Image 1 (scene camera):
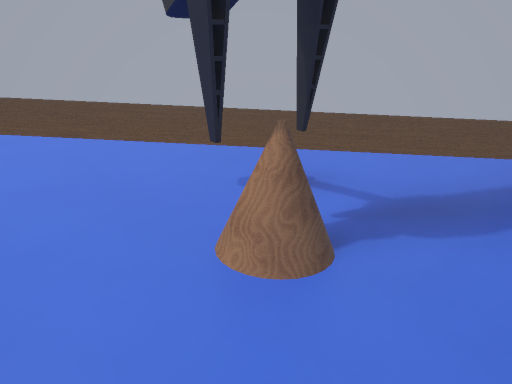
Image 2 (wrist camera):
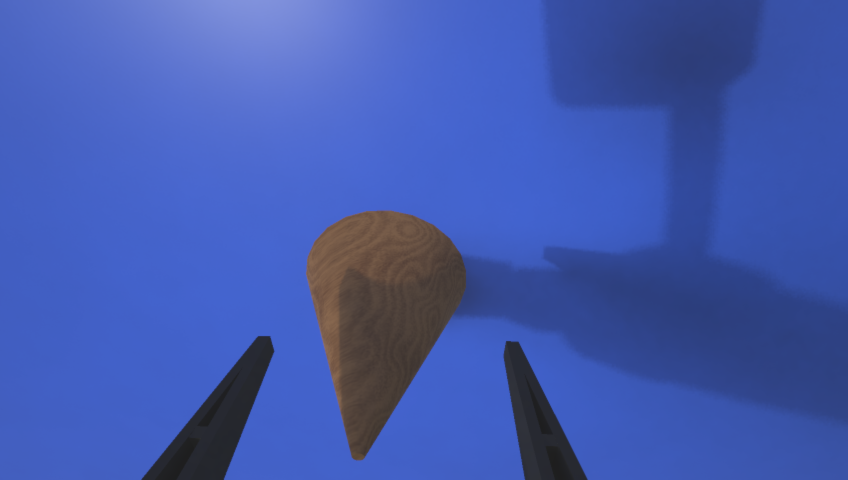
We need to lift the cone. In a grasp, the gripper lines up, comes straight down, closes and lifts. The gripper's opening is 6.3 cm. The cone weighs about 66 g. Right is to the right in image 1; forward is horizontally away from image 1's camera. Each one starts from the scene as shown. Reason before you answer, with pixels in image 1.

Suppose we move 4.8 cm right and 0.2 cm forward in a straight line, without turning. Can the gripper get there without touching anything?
Path of the gripper's tip: [261, 135] to [339, 137]
Height above the table: 6.3 cm to 6.3 cm
After 2.9 cm, a finger hits the cone at [271, 143].
Answer: No.

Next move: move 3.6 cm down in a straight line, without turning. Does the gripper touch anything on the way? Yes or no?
Path of the gripper's tip: [261, 135] to [258, 190]
Height above the table: 6.3 cm to 2.7 cm
Nothing is in the way.
Answer: No
